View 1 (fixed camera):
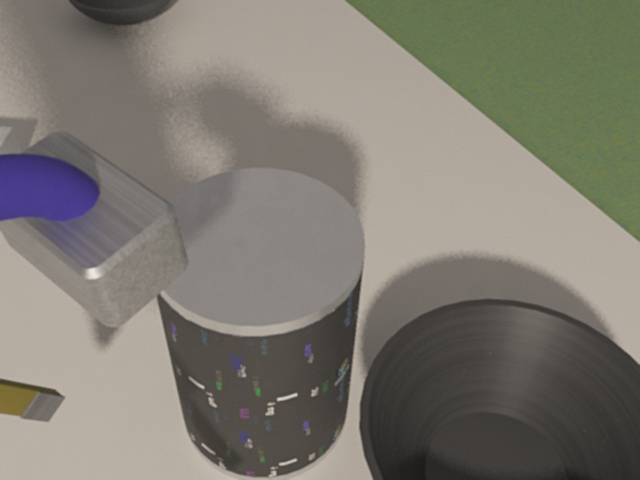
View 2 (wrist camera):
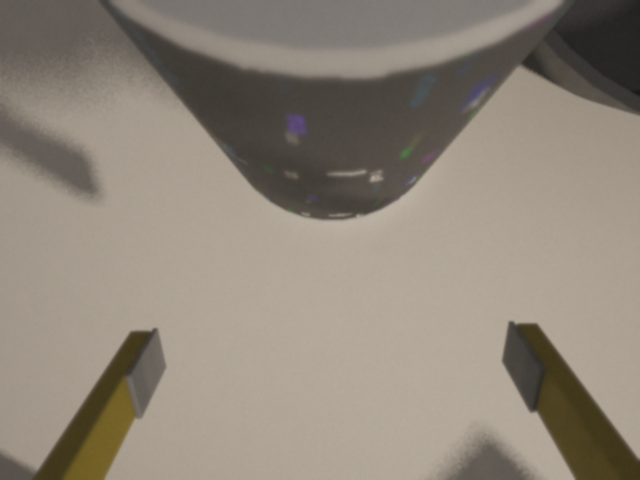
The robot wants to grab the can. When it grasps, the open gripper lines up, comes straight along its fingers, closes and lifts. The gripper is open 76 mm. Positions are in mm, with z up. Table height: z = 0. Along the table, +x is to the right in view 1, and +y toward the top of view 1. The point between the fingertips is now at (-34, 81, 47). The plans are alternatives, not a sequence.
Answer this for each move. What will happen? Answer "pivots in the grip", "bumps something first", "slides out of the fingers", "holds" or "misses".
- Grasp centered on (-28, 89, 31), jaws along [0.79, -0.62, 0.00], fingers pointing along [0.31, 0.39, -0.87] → misses
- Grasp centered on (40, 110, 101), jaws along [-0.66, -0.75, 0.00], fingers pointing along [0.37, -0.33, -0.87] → slides out of the fingers
